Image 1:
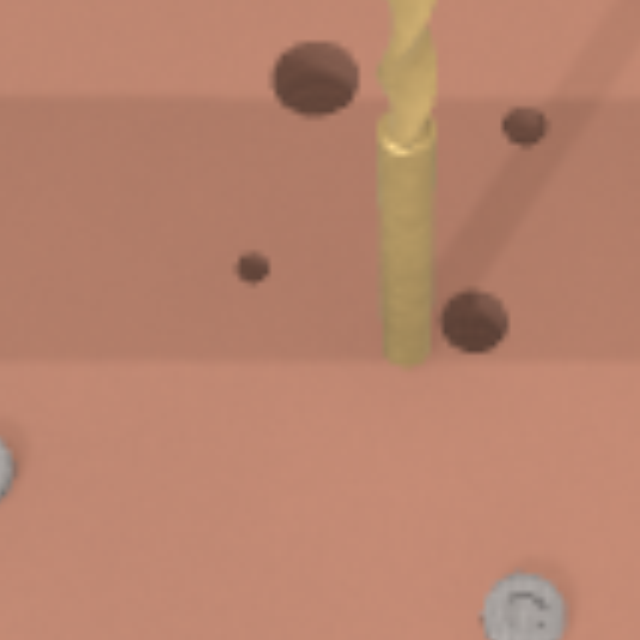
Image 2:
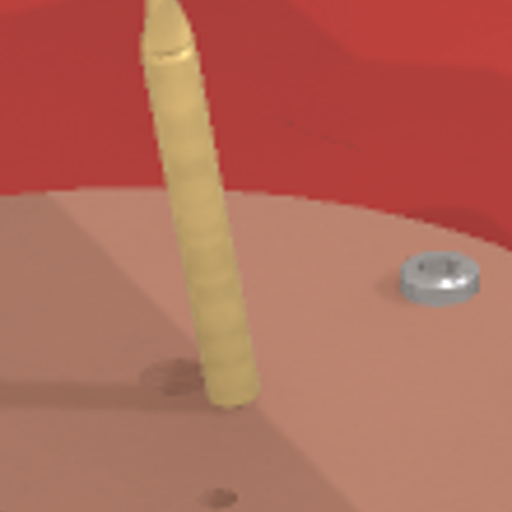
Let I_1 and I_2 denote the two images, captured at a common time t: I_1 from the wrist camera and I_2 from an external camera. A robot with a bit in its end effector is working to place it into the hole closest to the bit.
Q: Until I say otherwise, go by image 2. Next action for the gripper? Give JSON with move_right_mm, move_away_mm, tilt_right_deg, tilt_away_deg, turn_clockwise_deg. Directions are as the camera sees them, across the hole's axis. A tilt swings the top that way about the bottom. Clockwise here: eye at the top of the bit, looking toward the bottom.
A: {"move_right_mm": -4.1, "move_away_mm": 3.9, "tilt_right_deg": 7, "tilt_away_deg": 3, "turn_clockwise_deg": 0}
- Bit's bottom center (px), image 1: (406, 347)
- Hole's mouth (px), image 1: (474, 321)
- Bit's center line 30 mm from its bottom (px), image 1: (406, 109)
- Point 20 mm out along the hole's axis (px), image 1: (487, 207)
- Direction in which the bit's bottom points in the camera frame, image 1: [0.00, 0.58, 0.82]
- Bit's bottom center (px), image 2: (234, 396)
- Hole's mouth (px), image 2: (175, 376)
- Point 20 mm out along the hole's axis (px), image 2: (161, 122)
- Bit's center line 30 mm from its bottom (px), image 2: (163, 23)
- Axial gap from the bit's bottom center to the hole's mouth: 0.3 mm
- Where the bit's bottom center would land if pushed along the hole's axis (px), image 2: (234, 400)
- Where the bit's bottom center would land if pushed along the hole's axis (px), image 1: (406, 349)
